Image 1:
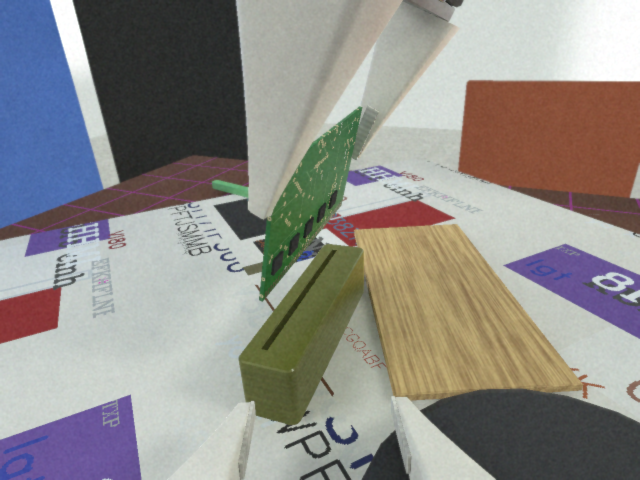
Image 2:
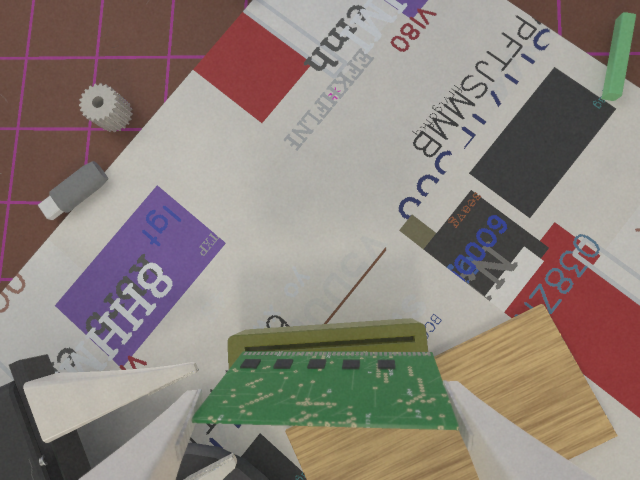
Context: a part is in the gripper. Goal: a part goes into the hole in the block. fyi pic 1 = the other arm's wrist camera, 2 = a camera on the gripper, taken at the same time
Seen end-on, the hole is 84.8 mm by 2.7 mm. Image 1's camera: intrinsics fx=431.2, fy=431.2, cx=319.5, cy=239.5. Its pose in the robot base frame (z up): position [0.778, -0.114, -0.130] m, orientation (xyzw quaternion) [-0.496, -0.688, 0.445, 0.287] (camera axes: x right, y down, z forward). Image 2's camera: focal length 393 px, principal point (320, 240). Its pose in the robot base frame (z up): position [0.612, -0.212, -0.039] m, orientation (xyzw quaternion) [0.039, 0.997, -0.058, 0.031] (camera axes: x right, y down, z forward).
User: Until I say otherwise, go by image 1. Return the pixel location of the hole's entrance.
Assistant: (305, 290)

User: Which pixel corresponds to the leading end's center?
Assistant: (307, 245)

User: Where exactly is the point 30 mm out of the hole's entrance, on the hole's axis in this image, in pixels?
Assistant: (301, 231)

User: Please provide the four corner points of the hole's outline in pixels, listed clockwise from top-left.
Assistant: (331, 249), (336, 250), (268, 347), (262, 346)

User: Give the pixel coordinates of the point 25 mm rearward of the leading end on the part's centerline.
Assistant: (315, 196)

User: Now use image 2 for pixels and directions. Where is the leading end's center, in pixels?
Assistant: (334, 353)

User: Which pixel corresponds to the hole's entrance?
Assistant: (328, 344)

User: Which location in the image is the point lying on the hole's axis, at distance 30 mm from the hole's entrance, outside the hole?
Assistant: (325, 355)

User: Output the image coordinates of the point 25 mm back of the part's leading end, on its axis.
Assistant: (328, 381)

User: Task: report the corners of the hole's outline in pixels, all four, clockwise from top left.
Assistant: (246, 347), (412, 336), (413, 341), (246, 352)

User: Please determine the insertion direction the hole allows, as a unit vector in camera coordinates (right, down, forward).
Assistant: [0.07, 0.11, 0.99]

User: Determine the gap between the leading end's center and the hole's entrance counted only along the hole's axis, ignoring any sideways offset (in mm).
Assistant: 22

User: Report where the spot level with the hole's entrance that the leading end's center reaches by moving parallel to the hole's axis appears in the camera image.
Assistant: (335, 345)

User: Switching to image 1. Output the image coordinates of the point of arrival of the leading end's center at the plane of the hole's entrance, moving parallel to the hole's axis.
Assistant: (309, 286)

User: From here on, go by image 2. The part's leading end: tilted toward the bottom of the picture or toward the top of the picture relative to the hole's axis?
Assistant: Up

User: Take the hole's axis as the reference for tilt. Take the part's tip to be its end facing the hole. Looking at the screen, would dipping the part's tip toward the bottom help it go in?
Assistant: Yes

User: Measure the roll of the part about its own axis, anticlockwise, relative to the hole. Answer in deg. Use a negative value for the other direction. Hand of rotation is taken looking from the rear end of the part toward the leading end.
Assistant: -2

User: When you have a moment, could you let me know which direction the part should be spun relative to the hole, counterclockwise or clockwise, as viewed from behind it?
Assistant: Counterclockwise
